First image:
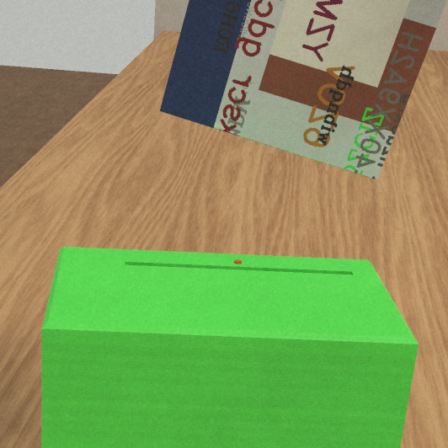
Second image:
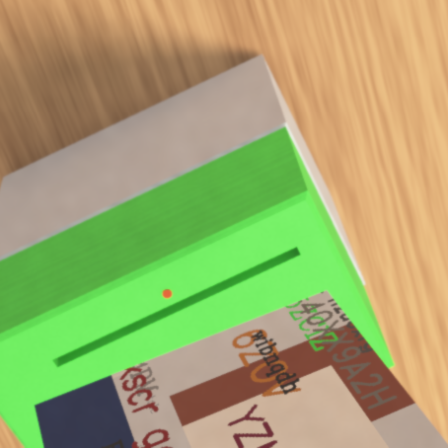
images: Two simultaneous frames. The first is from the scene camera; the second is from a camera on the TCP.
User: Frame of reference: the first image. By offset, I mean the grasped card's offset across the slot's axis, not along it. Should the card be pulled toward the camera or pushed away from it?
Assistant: pulled

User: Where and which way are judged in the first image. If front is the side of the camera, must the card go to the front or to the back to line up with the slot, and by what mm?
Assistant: To the front, 8 mm.

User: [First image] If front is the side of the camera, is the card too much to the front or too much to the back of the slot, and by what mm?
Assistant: Too much to the back, 8 mm.

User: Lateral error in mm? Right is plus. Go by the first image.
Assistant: 4 mm

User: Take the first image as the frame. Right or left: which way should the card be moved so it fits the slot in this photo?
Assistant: left

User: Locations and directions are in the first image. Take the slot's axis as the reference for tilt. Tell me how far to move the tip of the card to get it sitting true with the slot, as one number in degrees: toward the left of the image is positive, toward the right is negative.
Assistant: -12.1°

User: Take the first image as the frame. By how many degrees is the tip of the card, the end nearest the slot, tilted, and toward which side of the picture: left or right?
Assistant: 12.1° to the left

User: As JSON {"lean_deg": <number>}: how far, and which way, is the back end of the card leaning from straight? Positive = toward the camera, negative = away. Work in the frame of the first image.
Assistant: {"lean_deg": 3.2}

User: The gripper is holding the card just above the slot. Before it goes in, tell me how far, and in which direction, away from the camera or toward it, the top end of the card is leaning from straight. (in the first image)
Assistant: 3.2 degrees, toward the camera
